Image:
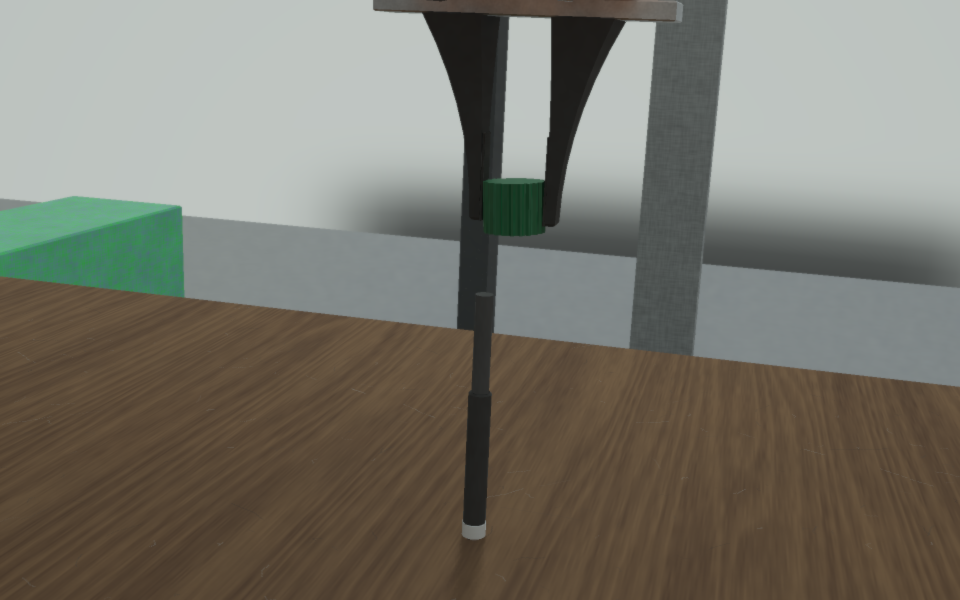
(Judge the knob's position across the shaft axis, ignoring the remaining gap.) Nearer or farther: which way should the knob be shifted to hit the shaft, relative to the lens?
Nearer

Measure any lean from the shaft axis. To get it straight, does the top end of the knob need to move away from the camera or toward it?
Toward

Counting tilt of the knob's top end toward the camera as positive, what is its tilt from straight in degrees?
-2°

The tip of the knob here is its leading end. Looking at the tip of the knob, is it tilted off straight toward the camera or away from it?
Toward

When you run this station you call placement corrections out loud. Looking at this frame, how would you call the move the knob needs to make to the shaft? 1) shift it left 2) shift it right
1

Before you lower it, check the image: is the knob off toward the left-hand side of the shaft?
No

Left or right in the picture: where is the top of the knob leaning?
Left
